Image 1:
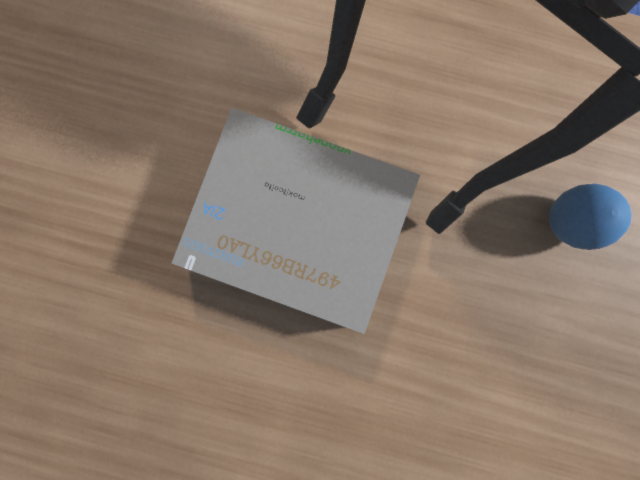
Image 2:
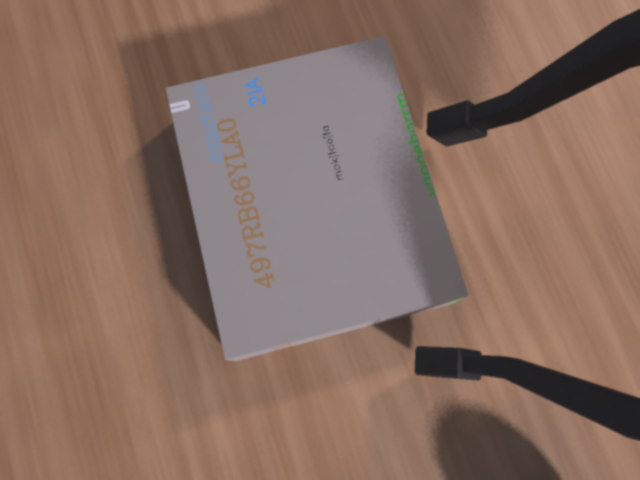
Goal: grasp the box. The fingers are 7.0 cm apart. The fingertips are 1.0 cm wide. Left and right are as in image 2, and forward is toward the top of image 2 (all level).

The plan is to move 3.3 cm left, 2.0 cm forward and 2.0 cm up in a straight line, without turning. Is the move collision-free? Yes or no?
No
